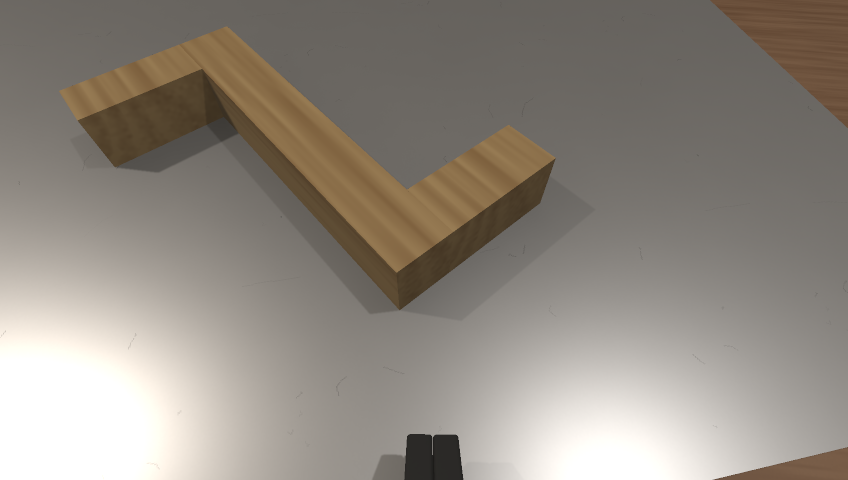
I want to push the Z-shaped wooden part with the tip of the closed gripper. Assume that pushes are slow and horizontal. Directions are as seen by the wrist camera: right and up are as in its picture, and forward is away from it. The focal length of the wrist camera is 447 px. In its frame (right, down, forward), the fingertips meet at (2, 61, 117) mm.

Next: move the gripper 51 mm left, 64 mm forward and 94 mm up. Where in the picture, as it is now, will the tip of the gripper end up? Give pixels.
(304, 159)

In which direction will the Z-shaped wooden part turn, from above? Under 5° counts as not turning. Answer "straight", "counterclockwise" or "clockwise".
counterclockwise
